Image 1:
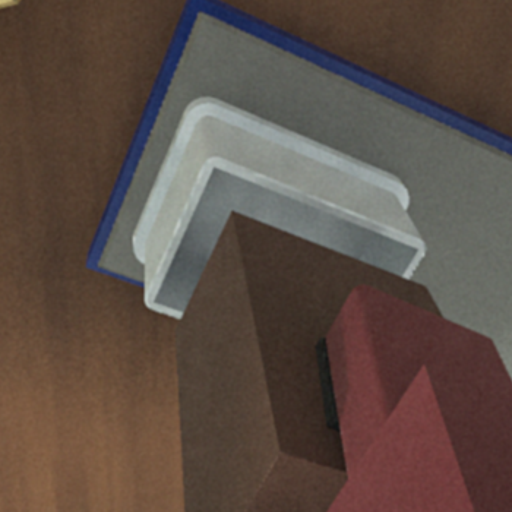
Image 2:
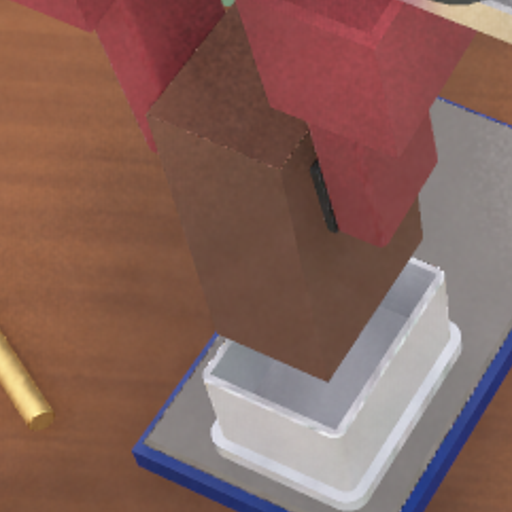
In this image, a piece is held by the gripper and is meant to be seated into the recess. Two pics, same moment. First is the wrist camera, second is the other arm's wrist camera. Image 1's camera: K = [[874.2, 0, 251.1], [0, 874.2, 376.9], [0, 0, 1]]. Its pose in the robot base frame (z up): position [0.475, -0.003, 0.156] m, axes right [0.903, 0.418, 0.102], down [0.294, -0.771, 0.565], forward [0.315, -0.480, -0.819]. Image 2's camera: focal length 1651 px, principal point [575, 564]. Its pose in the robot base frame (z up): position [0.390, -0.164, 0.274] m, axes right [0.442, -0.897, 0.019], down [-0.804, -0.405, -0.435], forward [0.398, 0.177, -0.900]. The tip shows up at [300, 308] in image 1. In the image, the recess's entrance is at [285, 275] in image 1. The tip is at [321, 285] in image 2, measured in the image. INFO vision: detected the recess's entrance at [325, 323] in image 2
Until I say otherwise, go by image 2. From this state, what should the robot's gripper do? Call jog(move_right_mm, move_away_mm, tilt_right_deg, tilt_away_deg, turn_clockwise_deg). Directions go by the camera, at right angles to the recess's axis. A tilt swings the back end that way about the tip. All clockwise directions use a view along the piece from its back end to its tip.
jog(-0.7, -0.8, 0, 0, 0)
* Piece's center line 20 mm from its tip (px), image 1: [322, 381]
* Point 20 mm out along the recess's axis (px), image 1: [304, 341]
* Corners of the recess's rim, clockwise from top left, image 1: [213, 166], [418, 249], [346, 368], [153, 302]
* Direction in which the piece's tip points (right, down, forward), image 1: [-0.10, -0.56, 0.82]
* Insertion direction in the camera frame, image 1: [-0.10, -0.56, 0.82]
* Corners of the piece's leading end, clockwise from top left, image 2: [315, 194], [423, 239], [328, 383], [217, 334]
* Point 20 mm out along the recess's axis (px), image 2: [311, 254]
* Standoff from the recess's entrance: 0.98 cm
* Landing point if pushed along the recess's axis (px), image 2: [328, 318]
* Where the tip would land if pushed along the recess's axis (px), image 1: [291, 277]
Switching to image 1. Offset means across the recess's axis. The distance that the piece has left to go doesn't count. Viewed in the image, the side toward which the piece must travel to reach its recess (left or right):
Left
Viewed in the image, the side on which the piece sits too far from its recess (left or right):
Right
